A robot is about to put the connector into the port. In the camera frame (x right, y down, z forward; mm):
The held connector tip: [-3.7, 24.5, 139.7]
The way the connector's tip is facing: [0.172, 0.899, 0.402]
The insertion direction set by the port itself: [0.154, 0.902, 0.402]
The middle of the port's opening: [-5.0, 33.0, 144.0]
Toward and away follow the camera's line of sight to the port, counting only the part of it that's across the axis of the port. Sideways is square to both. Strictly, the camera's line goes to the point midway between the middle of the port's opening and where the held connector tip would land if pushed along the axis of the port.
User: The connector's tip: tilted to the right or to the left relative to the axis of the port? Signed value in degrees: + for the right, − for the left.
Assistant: 1

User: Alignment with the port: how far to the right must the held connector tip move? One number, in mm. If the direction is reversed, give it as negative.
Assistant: -3

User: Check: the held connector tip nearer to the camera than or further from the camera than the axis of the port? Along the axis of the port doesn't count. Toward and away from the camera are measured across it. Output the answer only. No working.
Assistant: Nearer
